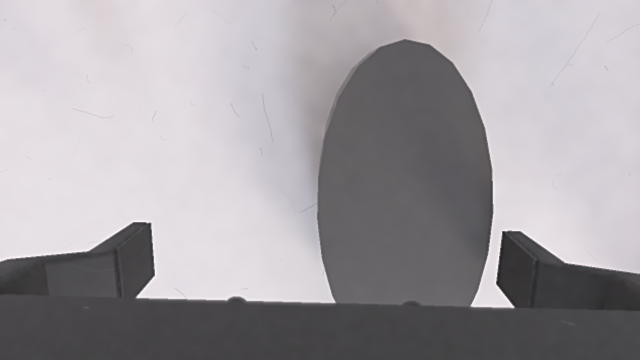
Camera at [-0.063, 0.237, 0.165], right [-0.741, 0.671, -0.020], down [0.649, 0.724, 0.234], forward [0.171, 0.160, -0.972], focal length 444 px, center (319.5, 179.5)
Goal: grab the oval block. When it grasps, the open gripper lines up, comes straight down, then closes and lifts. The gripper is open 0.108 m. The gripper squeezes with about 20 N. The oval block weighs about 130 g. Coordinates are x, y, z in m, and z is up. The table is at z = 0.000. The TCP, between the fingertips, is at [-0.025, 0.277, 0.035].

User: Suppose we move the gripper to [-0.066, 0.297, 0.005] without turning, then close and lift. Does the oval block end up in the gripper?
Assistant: Yes.

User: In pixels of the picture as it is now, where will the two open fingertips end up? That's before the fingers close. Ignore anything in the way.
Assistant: [297, 187] and [590, 194]

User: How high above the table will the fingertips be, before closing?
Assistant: 0.005 m
